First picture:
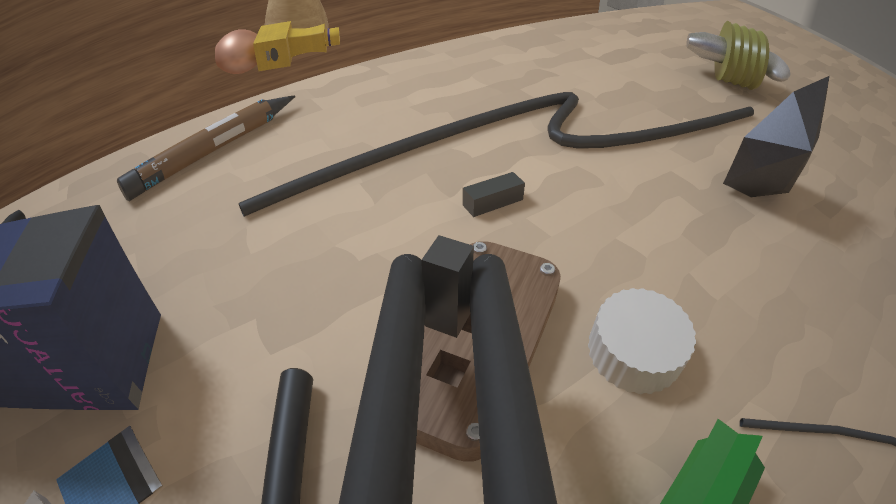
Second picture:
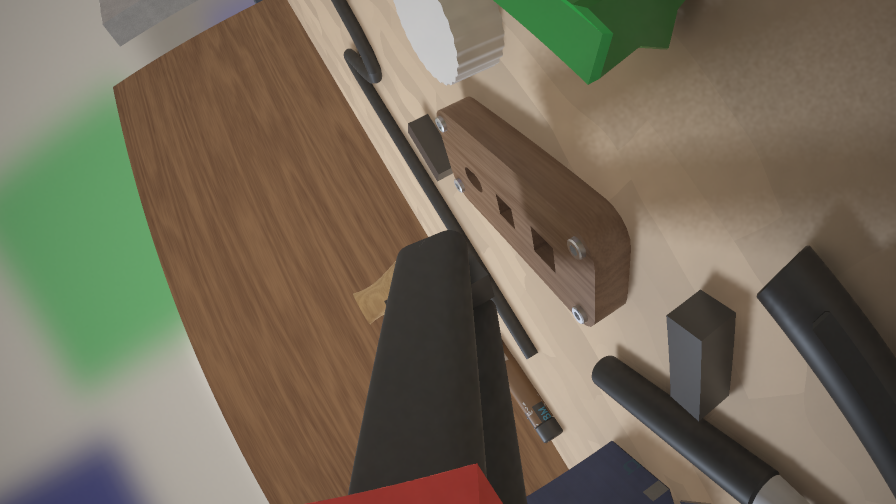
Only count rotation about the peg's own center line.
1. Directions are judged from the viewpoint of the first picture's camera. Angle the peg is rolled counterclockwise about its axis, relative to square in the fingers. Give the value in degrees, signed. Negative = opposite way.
-24
